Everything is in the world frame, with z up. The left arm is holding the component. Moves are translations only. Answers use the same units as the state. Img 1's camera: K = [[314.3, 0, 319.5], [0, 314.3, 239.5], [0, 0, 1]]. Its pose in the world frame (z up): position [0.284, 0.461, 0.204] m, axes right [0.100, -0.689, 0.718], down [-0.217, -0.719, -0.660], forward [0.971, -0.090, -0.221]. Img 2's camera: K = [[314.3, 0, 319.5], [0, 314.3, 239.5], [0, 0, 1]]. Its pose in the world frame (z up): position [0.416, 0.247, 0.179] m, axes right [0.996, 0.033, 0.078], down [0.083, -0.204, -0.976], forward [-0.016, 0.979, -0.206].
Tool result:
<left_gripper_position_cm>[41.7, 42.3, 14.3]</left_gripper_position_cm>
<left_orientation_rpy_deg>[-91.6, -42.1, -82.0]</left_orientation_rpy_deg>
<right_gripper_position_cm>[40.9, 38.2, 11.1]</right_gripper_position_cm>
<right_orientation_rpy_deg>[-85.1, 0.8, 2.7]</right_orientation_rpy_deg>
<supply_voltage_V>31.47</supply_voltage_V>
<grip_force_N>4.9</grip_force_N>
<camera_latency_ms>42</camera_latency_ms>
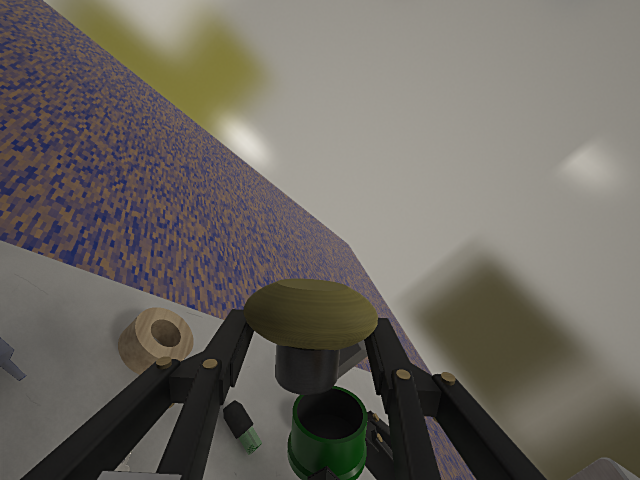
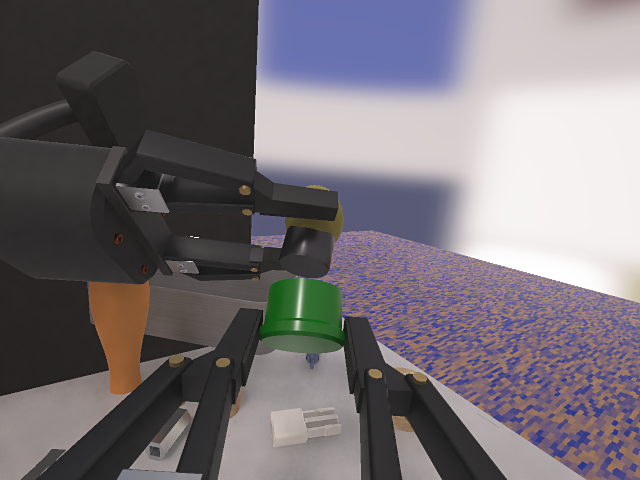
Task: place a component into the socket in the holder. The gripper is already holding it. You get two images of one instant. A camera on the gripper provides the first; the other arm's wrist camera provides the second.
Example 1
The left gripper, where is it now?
[41.7, 42.3, 14.3]
